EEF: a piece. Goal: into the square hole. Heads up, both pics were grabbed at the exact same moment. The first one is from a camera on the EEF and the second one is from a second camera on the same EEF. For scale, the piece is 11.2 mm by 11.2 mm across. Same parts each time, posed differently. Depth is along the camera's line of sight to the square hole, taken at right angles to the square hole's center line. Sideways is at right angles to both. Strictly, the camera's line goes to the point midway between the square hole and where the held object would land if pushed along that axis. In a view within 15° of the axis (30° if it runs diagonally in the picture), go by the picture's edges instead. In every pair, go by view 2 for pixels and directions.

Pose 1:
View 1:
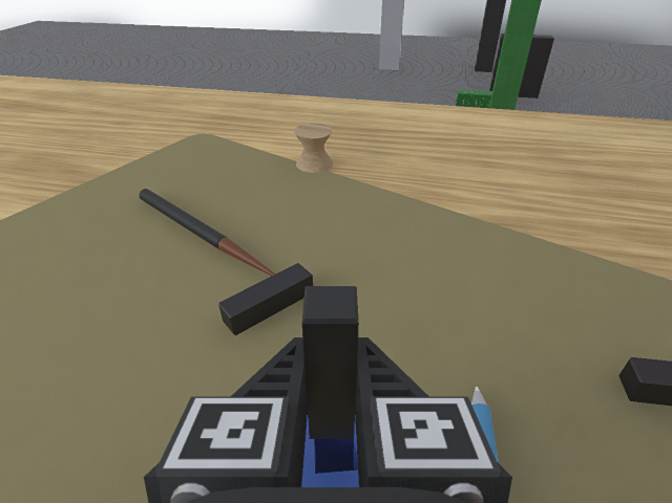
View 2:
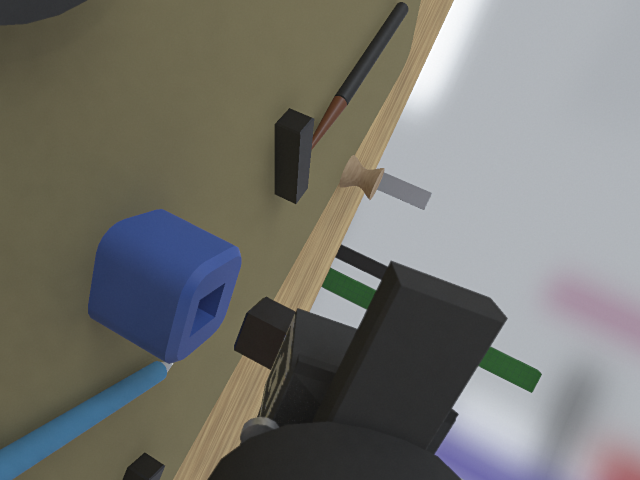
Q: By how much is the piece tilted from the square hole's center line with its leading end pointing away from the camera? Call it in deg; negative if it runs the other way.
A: -3

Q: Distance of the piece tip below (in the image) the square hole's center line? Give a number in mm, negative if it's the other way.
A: -2.2

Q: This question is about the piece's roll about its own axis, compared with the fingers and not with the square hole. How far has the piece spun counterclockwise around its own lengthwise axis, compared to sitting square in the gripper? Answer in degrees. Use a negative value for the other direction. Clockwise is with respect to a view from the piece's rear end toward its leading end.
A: 0
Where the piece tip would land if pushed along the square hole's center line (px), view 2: (214, 302)

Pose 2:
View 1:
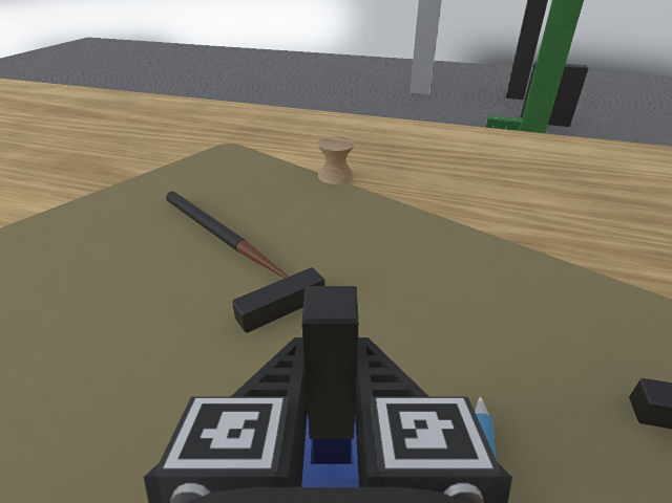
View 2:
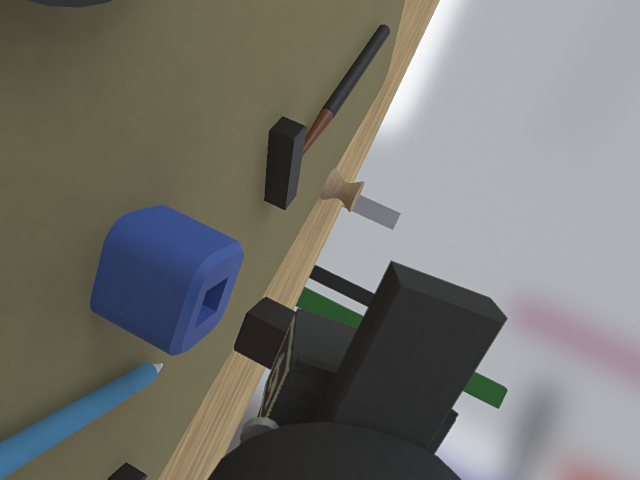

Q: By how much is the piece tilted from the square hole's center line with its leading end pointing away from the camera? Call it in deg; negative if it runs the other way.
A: 0

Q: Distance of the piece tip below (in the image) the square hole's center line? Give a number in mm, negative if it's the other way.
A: 0.0

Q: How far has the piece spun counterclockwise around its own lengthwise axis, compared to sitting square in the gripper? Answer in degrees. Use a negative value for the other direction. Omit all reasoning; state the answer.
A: 0
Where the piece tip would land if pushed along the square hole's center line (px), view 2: (211, 302)

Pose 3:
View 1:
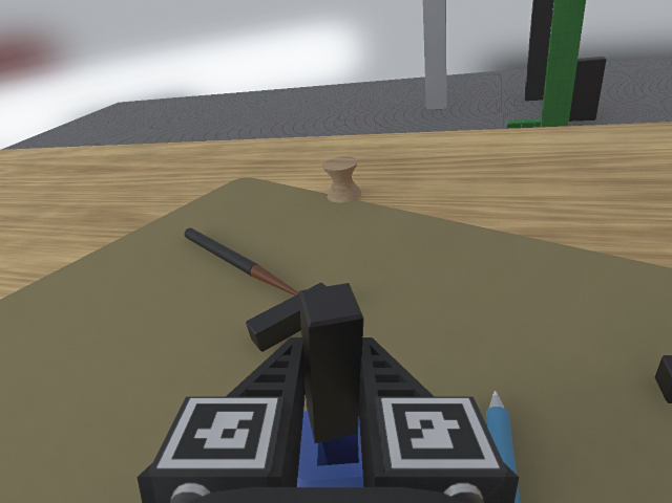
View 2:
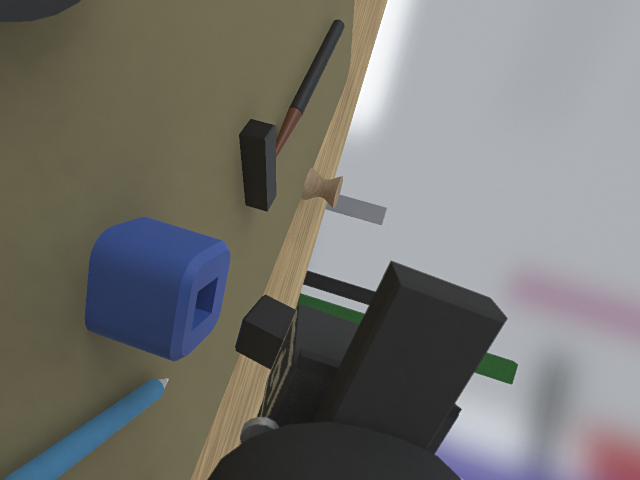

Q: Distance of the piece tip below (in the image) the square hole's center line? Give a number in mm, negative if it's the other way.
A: 0.8

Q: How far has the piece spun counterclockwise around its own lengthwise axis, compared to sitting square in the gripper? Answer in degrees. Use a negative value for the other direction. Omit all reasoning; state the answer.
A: 14
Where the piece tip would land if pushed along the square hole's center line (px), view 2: (202, 305)

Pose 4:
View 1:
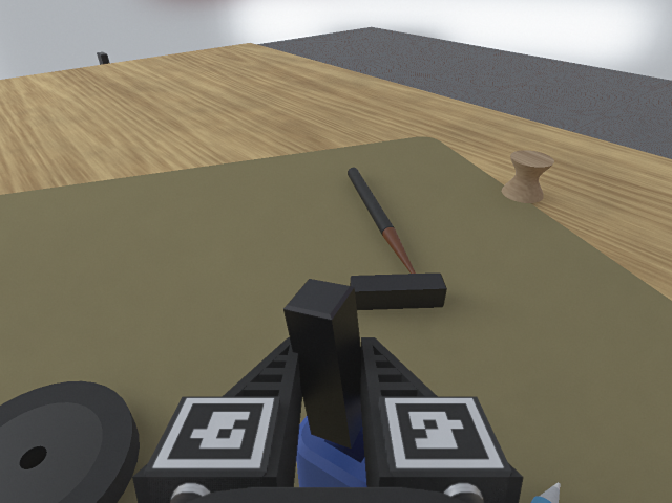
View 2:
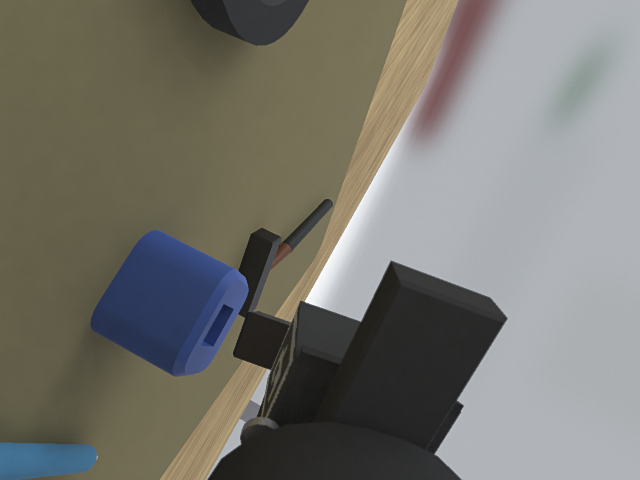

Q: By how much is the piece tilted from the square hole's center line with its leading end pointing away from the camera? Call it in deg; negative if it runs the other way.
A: 0

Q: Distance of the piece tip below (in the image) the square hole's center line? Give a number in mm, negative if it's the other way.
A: -1.8

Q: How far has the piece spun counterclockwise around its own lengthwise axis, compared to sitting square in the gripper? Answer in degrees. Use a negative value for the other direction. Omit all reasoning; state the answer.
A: -25
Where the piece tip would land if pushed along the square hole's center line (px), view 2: (218, 318)

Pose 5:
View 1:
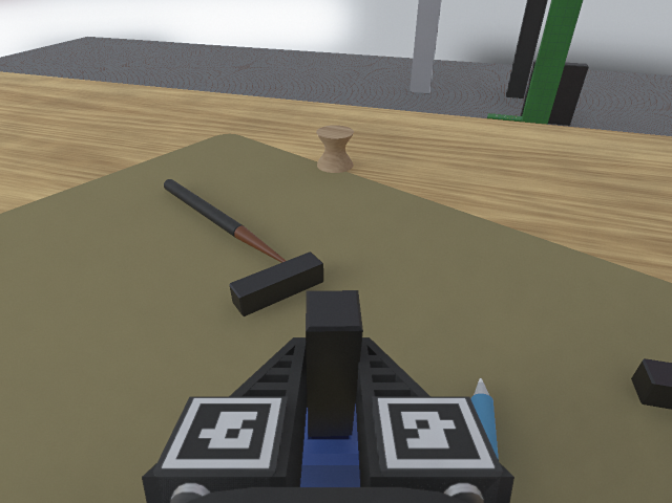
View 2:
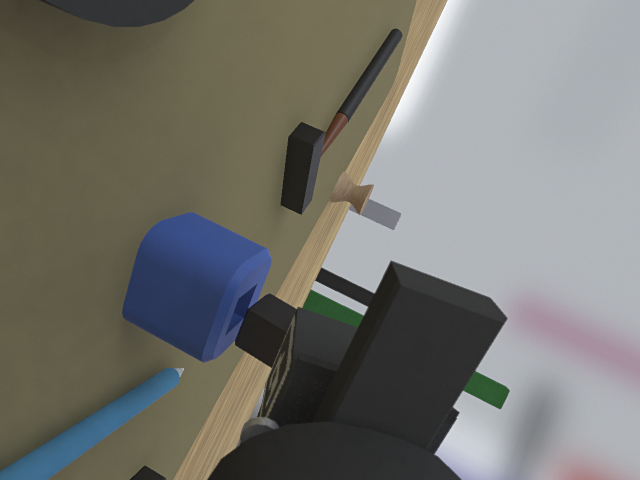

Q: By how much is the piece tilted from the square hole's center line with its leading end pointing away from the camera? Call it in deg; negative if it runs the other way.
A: 2

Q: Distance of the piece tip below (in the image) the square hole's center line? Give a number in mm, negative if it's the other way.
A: 0.7

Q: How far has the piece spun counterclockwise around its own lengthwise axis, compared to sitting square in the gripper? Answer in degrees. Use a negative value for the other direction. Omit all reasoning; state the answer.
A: 3
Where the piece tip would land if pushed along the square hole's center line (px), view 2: (239, 311)

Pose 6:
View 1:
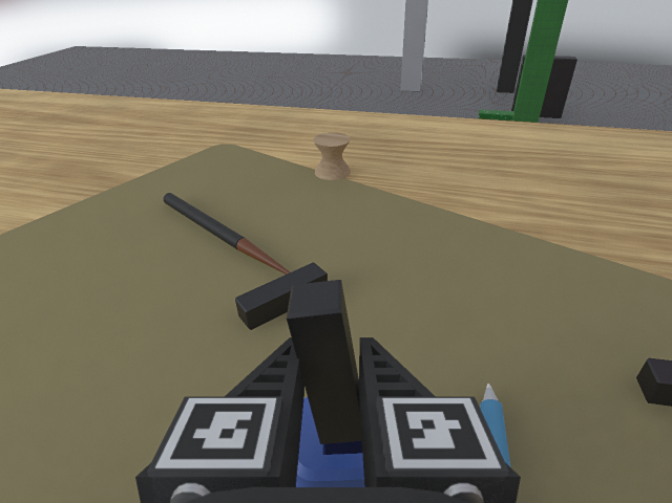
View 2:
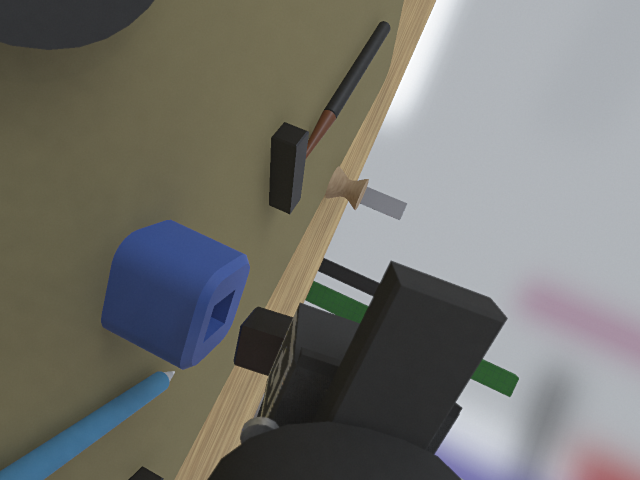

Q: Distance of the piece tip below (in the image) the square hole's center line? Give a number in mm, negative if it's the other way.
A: 1.4

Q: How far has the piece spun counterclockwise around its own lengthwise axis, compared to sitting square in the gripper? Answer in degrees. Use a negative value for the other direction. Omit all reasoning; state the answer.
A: 0
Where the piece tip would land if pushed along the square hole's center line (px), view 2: (214, 319)
